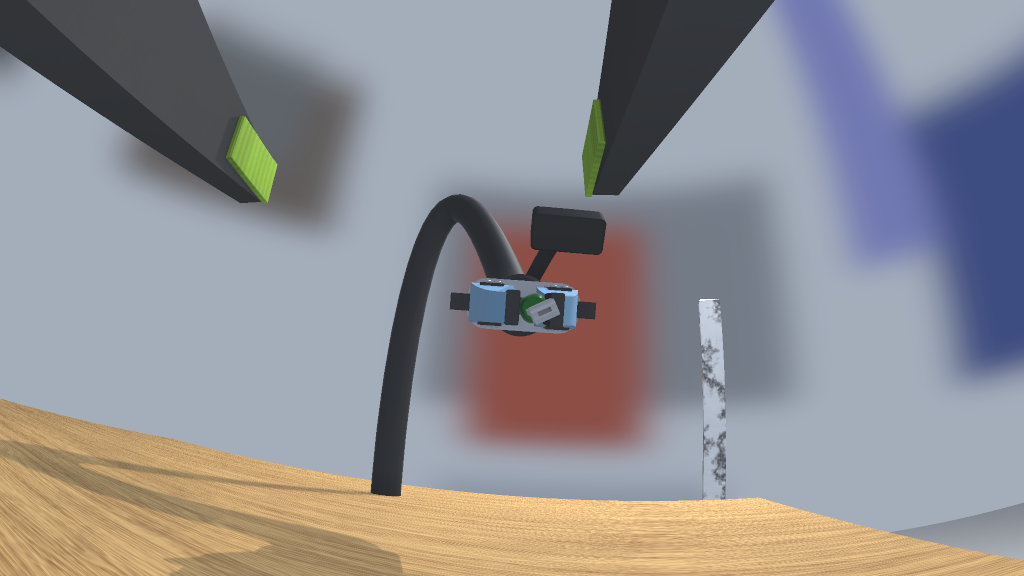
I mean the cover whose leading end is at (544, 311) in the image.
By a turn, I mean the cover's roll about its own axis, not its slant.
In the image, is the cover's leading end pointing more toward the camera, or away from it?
toward
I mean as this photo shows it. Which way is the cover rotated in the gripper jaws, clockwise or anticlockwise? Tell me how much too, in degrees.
28° anticlockwise
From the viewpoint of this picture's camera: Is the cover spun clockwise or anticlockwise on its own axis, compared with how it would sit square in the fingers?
anticlockwise
